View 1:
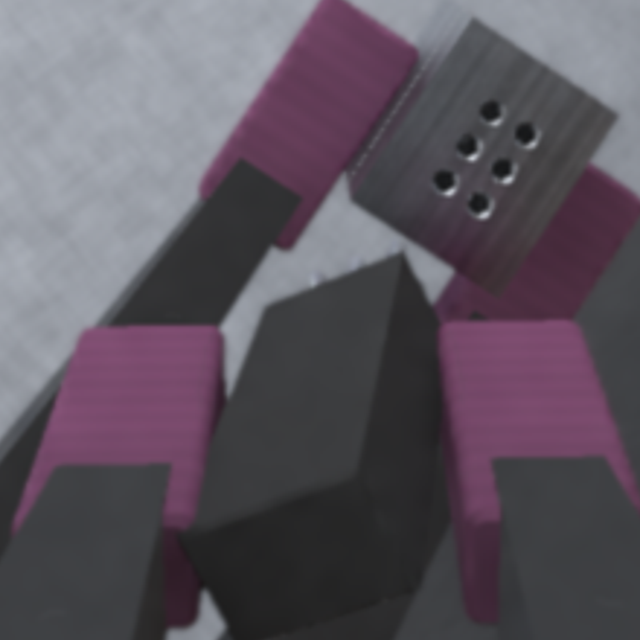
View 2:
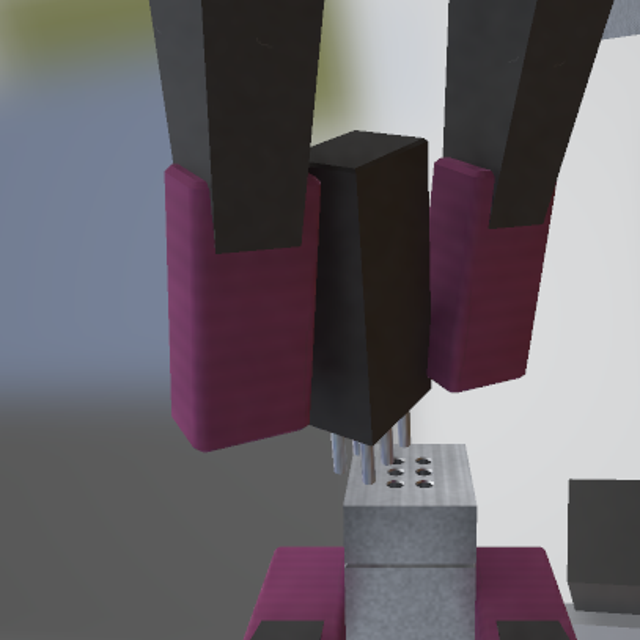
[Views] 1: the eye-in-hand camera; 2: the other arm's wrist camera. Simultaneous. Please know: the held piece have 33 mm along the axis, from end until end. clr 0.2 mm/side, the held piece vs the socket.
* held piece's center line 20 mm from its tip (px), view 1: [330, 429]
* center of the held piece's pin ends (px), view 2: [373, 456]
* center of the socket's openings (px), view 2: [410, 471]
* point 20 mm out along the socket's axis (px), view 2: [410, 314]

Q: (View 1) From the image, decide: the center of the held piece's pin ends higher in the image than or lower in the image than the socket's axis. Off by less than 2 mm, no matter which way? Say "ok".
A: lower

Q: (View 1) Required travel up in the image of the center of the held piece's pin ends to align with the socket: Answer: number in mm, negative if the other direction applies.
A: 8
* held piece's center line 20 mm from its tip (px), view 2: [363, 285]
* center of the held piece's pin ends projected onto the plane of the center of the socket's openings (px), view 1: [364, 257]

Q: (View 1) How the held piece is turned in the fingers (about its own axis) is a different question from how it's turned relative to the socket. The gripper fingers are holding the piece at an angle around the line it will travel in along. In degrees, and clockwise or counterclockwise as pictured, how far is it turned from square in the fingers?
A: 26 degrees, counterclockwise

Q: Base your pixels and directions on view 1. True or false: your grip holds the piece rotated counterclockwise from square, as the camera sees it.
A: True

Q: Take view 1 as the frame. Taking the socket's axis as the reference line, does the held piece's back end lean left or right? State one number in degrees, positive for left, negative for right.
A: 9

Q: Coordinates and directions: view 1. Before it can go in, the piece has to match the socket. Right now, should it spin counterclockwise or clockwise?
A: counterclockwise

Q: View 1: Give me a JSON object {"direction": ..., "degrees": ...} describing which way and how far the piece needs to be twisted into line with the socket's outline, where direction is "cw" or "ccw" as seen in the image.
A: {"direction": "ccw", "degrees": 31}
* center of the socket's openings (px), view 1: [485, 158]
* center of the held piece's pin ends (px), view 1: [367, 282]
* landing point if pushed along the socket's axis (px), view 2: [374, 519]

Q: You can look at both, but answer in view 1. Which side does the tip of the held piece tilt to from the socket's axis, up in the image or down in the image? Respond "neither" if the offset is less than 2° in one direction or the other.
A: up

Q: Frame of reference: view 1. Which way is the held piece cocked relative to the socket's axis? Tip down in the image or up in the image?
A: up
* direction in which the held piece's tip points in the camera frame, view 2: [0.03, 0.89, 0.45]
